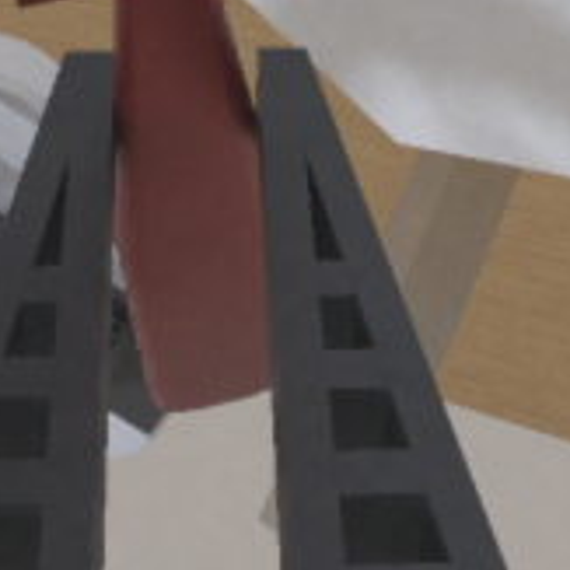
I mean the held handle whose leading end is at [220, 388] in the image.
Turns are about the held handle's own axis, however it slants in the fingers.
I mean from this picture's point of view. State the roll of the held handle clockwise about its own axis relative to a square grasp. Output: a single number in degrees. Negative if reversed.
-12
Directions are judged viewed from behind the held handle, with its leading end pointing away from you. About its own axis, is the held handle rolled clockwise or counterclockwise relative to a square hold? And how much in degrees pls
counterclockwise, 12 deg
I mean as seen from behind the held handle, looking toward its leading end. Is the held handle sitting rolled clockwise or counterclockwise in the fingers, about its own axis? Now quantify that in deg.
counterclockwise, 12 deg
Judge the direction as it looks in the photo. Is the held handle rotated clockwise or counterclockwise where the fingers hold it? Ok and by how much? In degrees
counterclockwise, 12 deg
